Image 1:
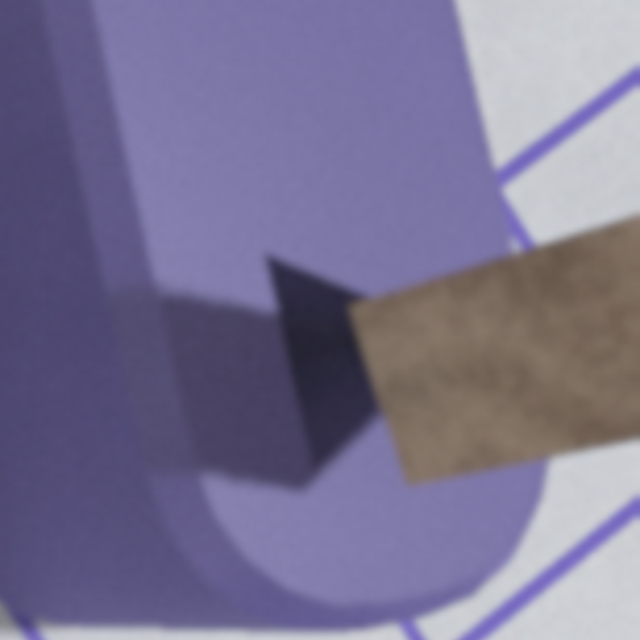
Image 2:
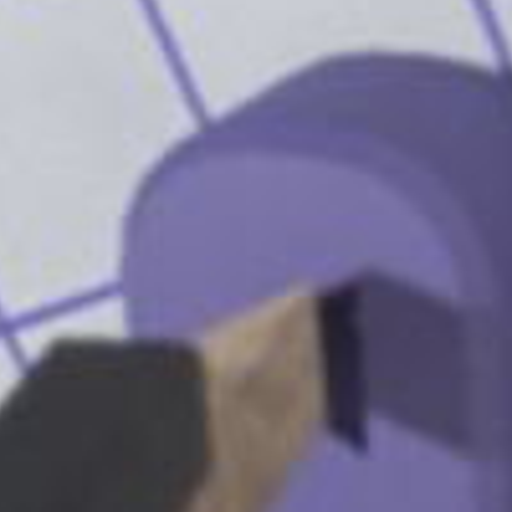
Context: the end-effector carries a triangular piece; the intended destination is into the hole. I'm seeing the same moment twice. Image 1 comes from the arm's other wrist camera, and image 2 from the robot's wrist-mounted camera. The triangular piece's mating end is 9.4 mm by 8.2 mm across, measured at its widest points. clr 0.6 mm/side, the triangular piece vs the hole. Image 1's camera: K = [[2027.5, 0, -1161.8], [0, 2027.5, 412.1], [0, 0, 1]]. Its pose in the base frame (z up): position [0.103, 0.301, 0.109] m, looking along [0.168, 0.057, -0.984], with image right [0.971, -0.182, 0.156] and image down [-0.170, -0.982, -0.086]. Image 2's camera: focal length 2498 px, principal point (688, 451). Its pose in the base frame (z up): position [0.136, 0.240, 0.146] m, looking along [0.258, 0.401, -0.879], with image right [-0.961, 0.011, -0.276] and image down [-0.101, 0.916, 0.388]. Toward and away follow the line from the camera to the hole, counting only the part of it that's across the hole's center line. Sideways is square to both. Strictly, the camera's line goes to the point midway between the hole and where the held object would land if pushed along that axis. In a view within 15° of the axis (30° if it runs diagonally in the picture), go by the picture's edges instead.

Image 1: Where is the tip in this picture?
(421, 388)
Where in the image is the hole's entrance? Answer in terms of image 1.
(343, 351)
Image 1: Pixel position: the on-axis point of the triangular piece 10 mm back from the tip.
(601, 342)
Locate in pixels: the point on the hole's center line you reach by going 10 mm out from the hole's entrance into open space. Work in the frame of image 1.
(532, 327)
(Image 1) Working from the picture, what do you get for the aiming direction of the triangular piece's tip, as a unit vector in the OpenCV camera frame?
[-0.05, 0.20, 0.98]
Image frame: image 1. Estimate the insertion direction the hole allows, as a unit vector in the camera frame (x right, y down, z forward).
[-0.16, 0.09, 0.98]
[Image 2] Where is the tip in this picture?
(276, 346)
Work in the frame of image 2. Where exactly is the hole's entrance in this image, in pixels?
(311, 365)
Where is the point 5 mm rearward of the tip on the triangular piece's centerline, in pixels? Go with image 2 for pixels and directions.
(247, 388)
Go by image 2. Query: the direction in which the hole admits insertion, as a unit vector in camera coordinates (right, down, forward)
[0.28, -0.39, 0.88]
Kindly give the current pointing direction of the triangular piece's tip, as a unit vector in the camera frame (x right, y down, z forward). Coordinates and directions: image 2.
[0.19, -0.51, 0.84]
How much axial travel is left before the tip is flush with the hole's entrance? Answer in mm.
3.2 mm
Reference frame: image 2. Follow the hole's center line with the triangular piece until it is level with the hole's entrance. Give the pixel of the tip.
(298, 327)
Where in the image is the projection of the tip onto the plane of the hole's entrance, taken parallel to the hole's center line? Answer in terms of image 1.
(364, 394)
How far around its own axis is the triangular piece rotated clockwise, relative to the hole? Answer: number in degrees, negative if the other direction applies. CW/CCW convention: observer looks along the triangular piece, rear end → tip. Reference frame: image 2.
2
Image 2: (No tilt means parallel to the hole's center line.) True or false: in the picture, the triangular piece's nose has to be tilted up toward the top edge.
False
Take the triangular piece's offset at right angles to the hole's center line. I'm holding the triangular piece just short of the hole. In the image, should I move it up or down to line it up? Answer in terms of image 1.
up
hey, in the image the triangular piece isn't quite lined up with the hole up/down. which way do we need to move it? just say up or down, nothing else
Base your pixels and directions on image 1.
up
